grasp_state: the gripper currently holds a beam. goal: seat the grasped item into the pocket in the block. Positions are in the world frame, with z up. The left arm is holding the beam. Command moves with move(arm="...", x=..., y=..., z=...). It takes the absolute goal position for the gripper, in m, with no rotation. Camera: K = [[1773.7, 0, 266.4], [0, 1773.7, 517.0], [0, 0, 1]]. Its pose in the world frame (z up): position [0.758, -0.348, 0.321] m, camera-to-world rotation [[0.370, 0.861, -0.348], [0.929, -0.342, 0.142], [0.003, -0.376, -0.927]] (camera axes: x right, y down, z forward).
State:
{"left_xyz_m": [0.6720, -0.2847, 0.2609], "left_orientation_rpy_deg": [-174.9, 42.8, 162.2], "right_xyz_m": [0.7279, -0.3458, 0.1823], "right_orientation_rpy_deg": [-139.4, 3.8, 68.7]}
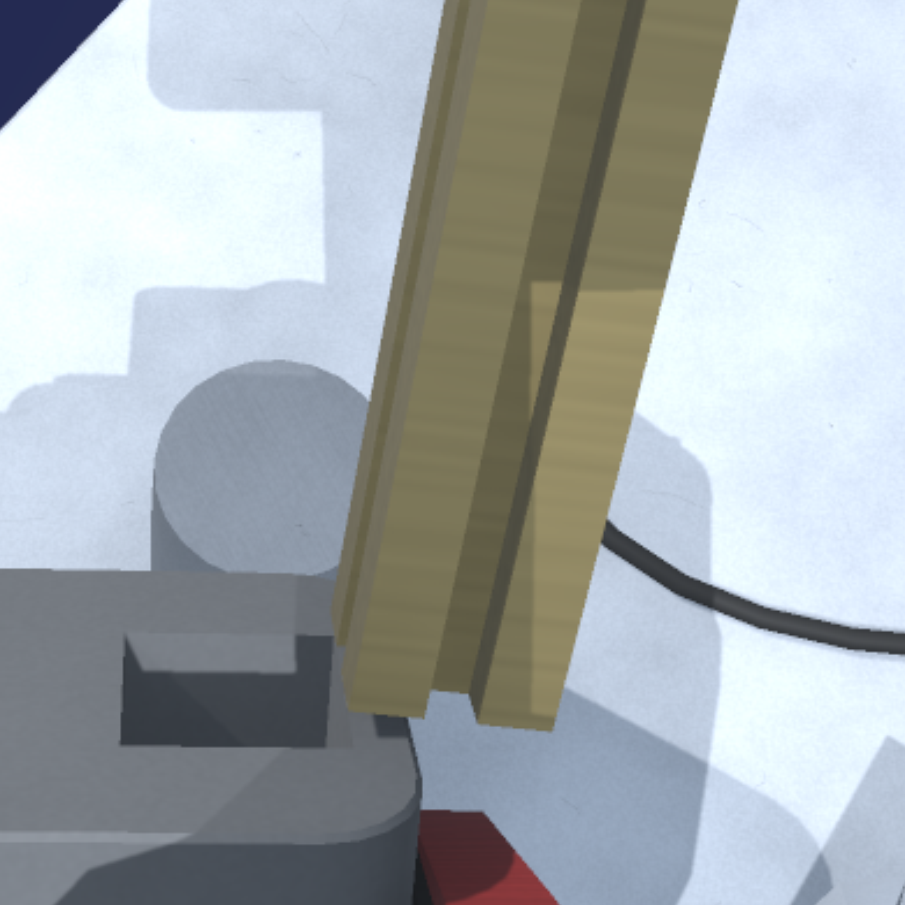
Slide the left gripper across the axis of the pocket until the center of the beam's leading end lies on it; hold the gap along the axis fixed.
move(arm="left", x=0.6668, y=-0.2990, z=0.2622)

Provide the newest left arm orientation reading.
[-174.9, 42.8, 162.2]
